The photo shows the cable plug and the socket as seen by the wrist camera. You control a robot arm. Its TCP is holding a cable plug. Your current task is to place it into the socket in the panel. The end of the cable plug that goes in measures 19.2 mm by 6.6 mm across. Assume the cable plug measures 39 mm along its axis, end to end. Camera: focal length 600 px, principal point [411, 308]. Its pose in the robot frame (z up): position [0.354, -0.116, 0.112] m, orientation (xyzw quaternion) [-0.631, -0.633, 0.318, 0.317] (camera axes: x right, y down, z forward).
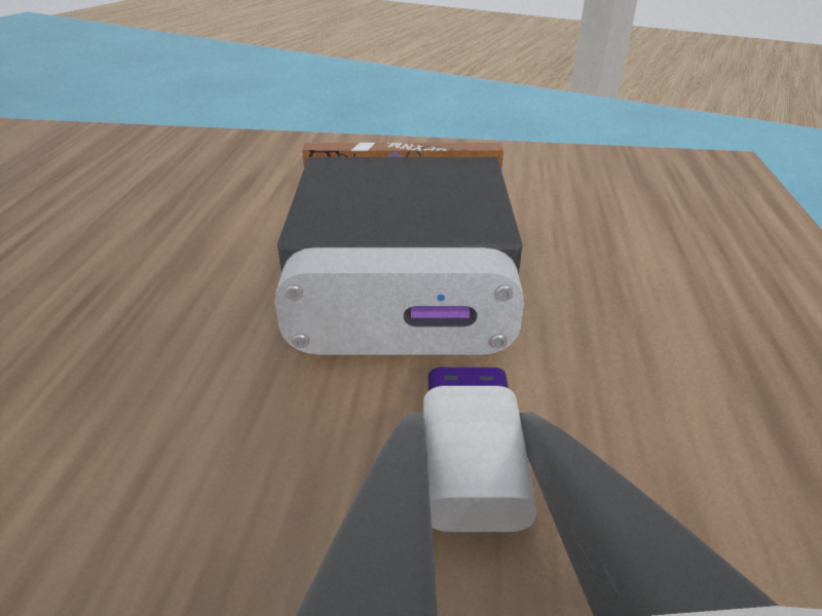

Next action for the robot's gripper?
Shift the cable plug 5.5 mm to the left and 5.6 mm nearer to the camera. Then guide it straight in.
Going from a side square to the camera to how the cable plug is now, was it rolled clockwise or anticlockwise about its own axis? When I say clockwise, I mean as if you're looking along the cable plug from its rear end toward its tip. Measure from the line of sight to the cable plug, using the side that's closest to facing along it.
Clockwise
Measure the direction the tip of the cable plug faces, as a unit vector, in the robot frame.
[-1.00, 0.00, 0.00]
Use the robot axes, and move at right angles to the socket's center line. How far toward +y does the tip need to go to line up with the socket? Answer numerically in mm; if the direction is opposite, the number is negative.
-6.0
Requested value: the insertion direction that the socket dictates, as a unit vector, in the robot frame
[-1.00, 0.00, 0.00]
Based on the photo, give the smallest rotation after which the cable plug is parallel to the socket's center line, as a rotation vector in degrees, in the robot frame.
[0, 0, 0]
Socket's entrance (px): [440, 316]
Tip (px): [466, 376]
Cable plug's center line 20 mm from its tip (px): [473, 439]
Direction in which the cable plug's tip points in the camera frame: [0.01, -0.59, 0.80]
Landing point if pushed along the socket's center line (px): [462, 331]
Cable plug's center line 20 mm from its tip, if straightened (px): [473, 439]
